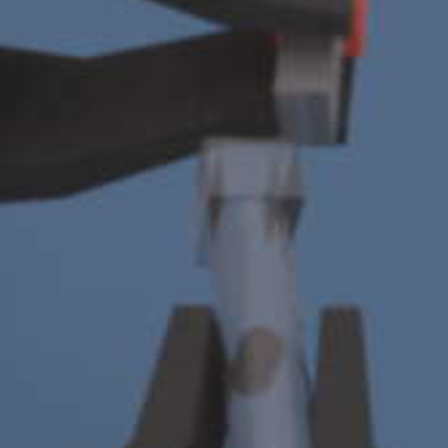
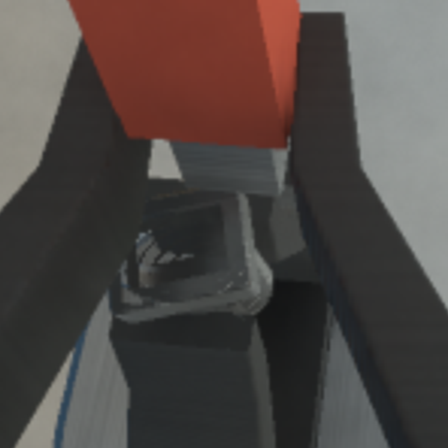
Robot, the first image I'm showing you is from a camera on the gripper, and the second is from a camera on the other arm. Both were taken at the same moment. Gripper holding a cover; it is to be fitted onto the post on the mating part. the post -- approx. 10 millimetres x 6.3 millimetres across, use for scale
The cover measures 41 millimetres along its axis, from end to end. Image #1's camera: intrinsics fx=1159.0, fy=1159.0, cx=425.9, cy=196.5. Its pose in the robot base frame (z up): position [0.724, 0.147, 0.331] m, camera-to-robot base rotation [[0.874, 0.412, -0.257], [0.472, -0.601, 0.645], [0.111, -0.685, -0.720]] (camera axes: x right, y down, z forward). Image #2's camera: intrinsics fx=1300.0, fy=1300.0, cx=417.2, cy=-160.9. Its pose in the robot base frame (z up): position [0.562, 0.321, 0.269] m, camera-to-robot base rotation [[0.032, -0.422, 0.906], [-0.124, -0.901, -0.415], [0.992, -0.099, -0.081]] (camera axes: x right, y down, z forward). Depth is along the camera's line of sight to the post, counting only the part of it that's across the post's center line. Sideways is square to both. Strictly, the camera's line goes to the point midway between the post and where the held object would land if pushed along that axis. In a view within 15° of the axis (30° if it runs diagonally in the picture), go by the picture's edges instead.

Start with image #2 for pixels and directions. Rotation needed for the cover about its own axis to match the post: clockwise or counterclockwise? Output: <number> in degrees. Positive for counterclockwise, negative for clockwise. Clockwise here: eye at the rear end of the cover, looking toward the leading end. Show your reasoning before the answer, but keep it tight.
Across its leading end, its midline runs from (104, 261) to (245, 232)
Matched to the post, that would run from (105, 240) to (245, 253)
So it's rolled about 16° clockwise
Answer: 16

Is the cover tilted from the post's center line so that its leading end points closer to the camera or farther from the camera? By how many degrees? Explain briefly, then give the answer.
Leading end at (175, 246)
30 mm back along its center line: (213, 281)
If it were straight, that would be at (212, 332)
The difference has a component of 45.2 px farther from the camera
At about 7.9 px/mm, that's 45.2 / 7.9 = 5.7 mm
Its rear end leans asin(5.7 / 30) = 11° that way, so its leading end points closer to the camera
Answer: 11 degrees closer

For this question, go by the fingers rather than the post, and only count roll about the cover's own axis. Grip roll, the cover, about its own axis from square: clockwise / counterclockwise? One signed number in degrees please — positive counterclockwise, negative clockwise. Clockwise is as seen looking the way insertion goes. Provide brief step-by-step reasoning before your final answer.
Across its leading end, its midline runs from (104, 261) to (245, 232)
Square in the fingers, that would run from (105, 239) to (245, 253)
So it's rolled about 17° clockwise
Answer: -17

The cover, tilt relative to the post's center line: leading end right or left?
Left

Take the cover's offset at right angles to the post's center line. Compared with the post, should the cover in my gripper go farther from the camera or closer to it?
It should go farther from the camera.

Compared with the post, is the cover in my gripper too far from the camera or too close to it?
It's too close to the camera.

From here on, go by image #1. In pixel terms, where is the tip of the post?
(305, 120)

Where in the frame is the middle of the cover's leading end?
(241, 175)

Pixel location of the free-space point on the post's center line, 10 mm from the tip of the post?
(298, 186)

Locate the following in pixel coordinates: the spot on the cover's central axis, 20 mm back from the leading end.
(258, 317)

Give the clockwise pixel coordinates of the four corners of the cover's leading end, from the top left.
(202, 135), (297, 138), (275, 211), (187, 210)

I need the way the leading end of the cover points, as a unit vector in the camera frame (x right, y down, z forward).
[-0.18, -0.80, 0.56]

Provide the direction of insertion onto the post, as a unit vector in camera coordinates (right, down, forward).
[0.02, -0.80, 0.60]

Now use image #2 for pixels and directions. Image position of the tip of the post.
(238, 163)

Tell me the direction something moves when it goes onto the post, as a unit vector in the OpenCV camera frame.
[0.00, -0.60, -0.80]

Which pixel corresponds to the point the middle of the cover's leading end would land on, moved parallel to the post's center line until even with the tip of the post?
(169, 232)

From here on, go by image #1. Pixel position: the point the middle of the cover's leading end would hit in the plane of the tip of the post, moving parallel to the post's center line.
(244, 150)
